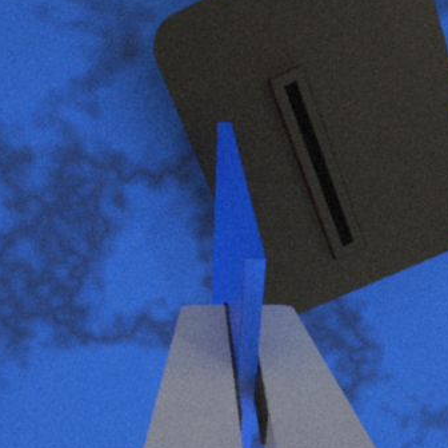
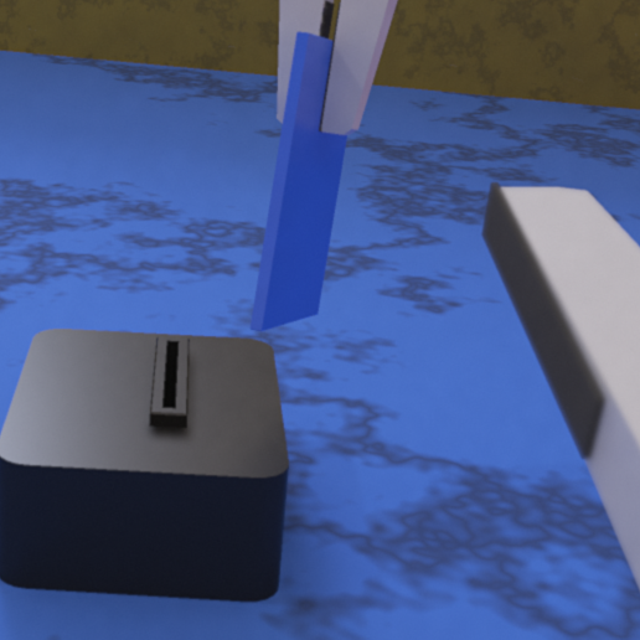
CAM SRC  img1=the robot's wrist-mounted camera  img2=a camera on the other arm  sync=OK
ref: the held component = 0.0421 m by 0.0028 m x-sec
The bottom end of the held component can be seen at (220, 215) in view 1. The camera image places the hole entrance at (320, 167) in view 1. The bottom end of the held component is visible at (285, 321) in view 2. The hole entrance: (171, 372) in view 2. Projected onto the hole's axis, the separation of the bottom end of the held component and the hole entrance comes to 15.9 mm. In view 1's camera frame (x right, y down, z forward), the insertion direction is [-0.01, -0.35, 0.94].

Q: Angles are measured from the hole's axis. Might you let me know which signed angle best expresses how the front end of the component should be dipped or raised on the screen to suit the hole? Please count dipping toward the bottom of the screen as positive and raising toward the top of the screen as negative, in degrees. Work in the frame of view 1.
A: +12°
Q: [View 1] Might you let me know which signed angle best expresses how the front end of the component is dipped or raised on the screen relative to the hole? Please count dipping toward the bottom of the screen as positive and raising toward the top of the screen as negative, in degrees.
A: -12°
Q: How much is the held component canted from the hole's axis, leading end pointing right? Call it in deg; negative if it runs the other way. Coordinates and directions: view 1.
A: 1
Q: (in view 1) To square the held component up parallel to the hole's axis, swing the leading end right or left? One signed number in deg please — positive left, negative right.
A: 1
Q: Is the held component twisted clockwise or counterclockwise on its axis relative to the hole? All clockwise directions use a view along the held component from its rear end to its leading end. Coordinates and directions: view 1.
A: Clockwise
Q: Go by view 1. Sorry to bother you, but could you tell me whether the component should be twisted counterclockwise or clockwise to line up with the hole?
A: Counterclockwise
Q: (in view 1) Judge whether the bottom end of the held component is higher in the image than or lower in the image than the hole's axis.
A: Lower
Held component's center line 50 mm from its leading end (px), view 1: (236, 328)
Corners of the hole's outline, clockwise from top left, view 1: (283, 86), (296, 80), (354, 241), (342, 246)
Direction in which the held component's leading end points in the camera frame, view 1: [0.00, -0.54, 0.84]
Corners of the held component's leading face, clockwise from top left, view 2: (249, 329), (307, 312), (317, 314), (261, 331)
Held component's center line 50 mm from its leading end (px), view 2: (318, 117)
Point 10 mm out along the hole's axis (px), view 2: (172, 335)
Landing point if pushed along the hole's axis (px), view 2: (281, 381)
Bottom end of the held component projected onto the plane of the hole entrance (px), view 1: (216, 205)
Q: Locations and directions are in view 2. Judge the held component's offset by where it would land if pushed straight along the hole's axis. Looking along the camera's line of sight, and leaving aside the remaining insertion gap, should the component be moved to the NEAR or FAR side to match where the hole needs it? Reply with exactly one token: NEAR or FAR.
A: FAR
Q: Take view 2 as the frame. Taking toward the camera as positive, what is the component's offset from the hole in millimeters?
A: 1 mm
